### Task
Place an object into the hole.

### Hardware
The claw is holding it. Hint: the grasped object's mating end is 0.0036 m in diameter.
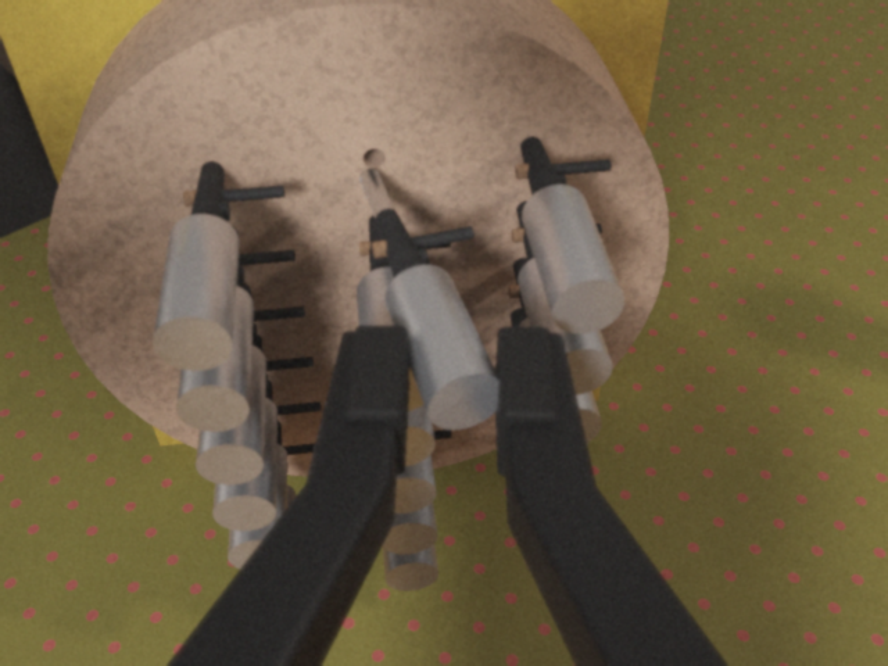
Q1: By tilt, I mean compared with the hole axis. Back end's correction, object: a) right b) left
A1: b
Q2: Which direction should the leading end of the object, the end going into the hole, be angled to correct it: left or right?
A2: right
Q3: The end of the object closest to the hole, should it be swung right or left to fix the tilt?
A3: It should be swung right.
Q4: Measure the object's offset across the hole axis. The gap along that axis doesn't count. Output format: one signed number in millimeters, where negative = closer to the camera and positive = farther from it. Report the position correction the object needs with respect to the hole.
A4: -2.4
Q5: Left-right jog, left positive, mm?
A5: -1.3 mm
